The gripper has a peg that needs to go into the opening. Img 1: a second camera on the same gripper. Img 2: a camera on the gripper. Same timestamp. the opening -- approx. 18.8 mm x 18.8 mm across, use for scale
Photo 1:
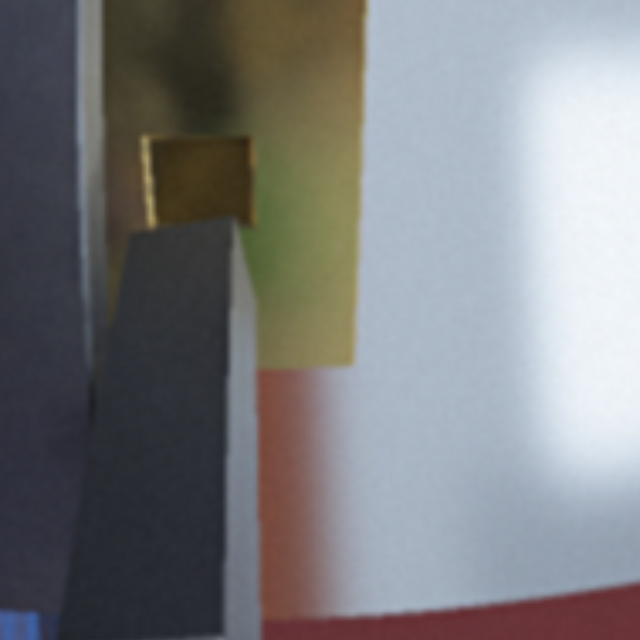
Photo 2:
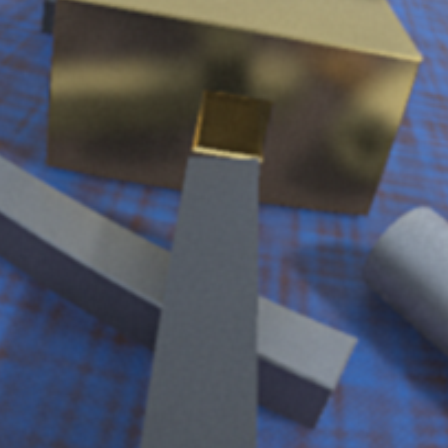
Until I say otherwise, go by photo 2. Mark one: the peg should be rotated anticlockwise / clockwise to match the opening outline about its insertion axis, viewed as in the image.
clockwise
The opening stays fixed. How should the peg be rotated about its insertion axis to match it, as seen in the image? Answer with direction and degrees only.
clockwise 10 degrees
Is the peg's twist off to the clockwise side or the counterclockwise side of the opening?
counterclockwise
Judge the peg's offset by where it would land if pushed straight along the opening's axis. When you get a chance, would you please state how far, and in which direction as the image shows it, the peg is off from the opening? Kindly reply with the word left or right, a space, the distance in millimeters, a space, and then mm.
left 2 mm
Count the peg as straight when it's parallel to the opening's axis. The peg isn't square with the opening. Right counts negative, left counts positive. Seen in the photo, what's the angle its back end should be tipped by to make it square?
-2°
